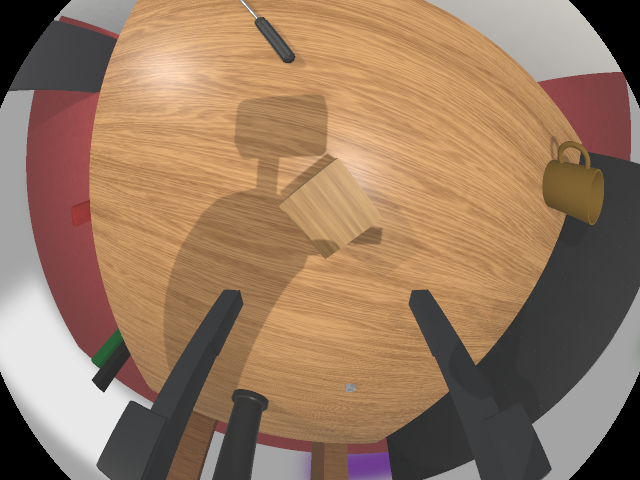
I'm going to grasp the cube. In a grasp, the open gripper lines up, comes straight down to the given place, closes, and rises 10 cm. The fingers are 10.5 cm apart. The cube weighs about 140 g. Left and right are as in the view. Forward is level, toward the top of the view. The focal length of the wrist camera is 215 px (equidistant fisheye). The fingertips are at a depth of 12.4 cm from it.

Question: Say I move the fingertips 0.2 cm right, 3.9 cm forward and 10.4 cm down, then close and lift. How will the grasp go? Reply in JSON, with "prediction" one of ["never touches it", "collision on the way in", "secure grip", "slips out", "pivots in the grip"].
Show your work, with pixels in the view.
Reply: Open fingertips: [275, 201] and [380, 201]
Their height above the table: 2.5 cm
Way in: clear.
The fingers overlap it by 3.7 cm from their tips.
Width at the pads: 8.3 cm
Once gripped, the pads press on it about 15° from head-on.
Weight: about 140 g
Center of mass: [330, 203], 0.5 cm horizontally from the middle of where it's gripped
The pads can hold that.
Answer: {"prediction": "secure grip"}
